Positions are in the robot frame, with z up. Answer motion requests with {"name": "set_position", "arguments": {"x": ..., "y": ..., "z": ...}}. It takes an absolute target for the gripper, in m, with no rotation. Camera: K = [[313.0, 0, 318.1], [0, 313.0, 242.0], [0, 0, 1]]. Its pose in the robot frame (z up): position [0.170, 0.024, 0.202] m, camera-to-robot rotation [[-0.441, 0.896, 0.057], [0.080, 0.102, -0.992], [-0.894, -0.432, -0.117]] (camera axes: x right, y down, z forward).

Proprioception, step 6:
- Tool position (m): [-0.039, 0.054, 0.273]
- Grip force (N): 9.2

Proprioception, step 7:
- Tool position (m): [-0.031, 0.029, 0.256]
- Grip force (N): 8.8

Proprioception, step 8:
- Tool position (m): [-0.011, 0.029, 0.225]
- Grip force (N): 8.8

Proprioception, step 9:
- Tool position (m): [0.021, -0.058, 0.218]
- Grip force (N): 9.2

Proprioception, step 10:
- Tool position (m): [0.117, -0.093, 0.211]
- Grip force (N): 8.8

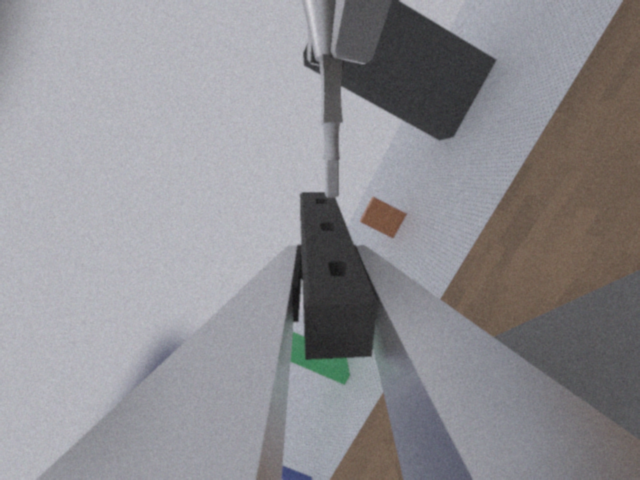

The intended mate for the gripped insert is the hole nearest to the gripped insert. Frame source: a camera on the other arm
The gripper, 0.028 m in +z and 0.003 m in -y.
{"name": "set_position", "arguments": {"x": 0.117, "y": -0.096, "z": 0.239}}
